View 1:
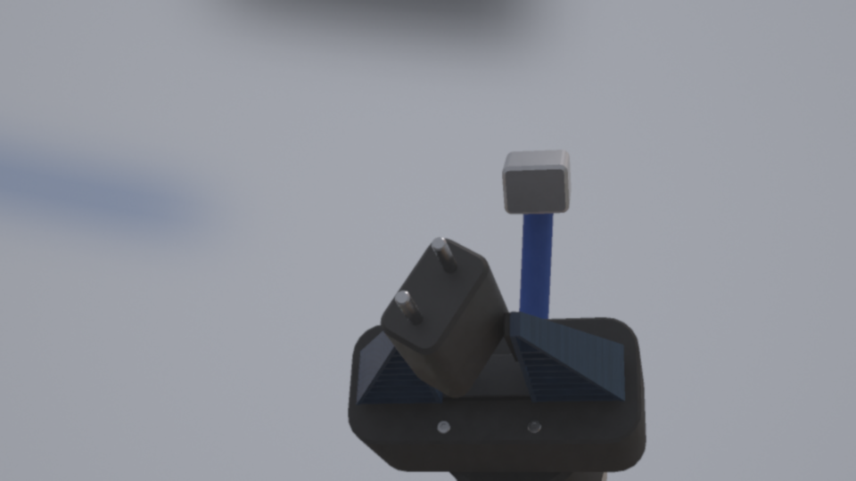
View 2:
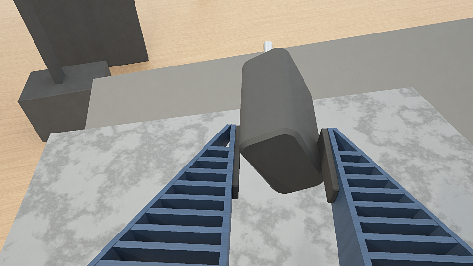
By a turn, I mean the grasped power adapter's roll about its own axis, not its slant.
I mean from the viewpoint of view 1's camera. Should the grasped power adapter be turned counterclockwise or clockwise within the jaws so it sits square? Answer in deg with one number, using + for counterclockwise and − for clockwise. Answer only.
31
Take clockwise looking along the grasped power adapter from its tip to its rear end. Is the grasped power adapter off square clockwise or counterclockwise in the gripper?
Clockwise
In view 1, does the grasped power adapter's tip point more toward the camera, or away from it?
Toward
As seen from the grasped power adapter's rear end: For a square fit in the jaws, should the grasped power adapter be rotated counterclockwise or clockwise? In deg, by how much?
Clockwise, 31°
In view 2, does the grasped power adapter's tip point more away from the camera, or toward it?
Away
